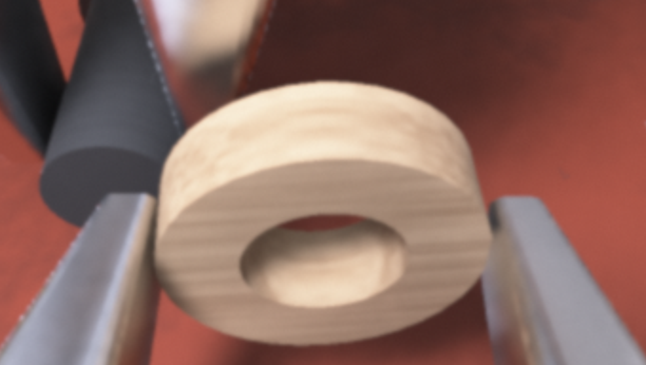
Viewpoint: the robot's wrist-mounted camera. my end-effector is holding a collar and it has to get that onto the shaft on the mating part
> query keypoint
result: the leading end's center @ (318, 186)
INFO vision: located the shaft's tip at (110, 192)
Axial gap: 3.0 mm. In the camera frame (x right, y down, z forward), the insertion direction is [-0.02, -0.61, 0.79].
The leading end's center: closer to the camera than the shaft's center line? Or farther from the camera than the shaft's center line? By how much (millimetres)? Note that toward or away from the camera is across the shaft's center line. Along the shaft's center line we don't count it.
8.6 mm closer
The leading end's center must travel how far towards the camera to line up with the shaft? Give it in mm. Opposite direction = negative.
-8.6
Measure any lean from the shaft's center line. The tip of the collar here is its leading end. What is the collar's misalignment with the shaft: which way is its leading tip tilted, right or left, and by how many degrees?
Left, 3 degrees
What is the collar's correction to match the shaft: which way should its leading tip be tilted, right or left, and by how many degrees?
Right, 3 degrees
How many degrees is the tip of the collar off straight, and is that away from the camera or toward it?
2°, toward the camera
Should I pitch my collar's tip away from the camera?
Yes.
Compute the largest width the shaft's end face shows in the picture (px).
142
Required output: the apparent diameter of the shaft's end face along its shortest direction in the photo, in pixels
87
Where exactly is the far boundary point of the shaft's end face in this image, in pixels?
(111, 234)
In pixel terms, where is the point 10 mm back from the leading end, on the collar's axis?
(323, 250)
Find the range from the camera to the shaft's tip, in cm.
13.4 cm
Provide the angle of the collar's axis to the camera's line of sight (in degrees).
55
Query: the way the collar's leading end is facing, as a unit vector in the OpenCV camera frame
[-0.07, -0.64, 0.77]
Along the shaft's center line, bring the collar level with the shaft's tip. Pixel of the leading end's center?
(318, 169)
